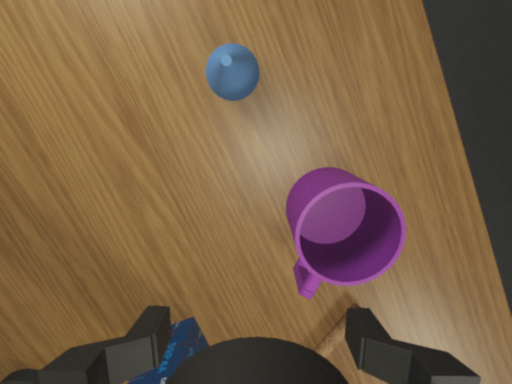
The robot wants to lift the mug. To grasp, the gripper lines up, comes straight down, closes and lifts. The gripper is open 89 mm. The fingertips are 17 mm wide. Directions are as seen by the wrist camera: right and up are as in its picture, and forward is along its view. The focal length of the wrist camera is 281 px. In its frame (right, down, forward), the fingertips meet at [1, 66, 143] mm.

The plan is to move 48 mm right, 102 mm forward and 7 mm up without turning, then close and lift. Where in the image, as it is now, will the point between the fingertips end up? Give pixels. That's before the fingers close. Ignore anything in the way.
[312, 259]

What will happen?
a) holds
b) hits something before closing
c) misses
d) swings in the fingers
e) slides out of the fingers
b

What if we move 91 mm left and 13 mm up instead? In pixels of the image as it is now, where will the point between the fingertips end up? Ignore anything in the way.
[78, 295]

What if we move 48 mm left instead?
[162, 321]

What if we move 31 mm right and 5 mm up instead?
[319, 312]

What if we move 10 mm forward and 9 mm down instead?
[257, 329]

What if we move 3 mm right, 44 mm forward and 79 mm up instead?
[262, 172]

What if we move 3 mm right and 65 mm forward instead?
[261, 280]

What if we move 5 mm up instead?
[257, 311]
